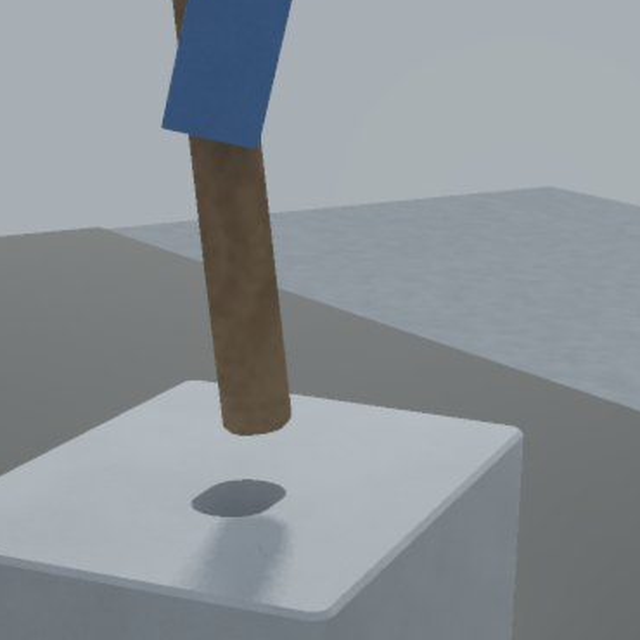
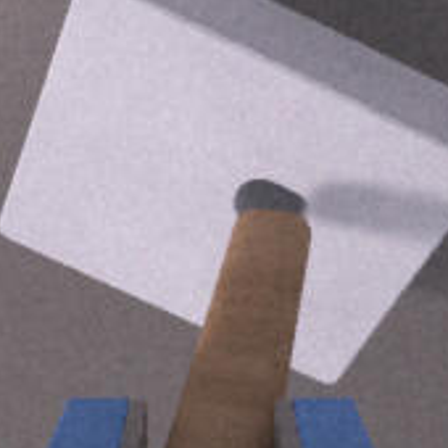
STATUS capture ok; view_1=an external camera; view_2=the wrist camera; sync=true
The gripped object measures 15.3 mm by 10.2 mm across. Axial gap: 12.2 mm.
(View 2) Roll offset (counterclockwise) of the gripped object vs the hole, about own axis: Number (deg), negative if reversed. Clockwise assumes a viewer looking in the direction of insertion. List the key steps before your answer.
Across its tip, its midline runs from x=241, y=224 to x=306, y=230
Matched to the hole, that would run from x=244, y=213 to x=303, y=241
So it's rolled about 25° counterclockwise
So: 25
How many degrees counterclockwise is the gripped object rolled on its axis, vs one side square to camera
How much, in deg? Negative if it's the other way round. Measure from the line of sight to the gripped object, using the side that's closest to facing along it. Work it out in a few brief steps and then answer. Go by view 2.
Across its tip, its midline runs from x=241, y=224 to x=306, y=230
Square to the camera, that would run from x=241, y=219 to x=305, y=235
So it's rolled about 10° counterclockwise
So: 10
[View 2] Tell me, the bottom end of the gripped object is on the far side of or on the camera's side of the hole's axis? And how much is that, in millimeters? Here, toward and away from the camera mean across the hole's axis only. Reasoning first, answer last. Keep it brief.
View 2: tip at x=273, y=227, hole at x=271, y=209
View 1: tip at x=258, y=424, hole at x=239, y=497
Let g be the gap along the axis, d the offset away from view 2's camera, and s the offset to the right in view 2
s ≈ 1.0 mm
In view 2 it looks 3.6 mm out along the axis: 0.49 g + 0.87 d - 0.01 s = 3.6
In view 1 it looks 11.0 mm out along the axis: 0.94 g + 0.05 d - 0.34 s = 11.0
Solving: g = 12.2 mm, d = -2.7 mm
So: camera's side, 2.7 mm
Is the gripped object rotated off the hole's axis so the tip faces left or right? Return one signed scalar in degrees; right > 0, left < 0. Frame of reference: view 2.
2
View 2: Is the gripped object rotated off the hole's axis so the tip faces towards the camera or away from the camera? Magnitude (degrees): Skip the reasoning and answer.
towards, 8°
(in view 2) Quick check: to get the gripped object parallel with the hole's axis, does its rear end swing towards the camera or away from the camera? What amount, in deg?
towards, 8°
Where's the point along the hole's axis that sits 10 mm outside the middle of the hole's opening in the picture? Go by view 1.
x=240, y=435
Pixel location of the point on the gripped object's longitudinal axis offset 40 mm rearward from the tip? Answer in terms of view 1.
x=228, y=161
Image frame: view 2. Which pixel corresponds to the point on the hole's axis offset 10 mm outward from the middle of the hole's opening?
x=267, y=232
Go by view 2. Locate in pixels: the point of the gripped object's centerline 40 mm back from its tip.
x=235, y=387
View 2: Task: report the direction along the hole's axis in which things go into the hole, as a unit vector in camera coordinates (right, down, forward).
[0.16, -0.45, 0.88]
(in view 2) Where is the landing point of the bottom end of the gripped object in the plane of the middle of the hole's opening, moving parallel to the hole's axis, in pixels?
x=278, y=198
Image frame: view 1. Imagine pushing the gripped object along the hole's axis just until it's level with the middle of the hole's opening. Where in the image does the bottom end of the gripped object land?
x=256, y=501
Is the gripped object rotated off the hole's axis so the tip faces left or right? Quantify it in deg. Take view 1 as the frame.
right, 8°
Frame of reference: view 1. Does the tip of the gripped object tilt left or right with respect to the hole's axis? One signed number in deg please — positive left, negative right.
-8
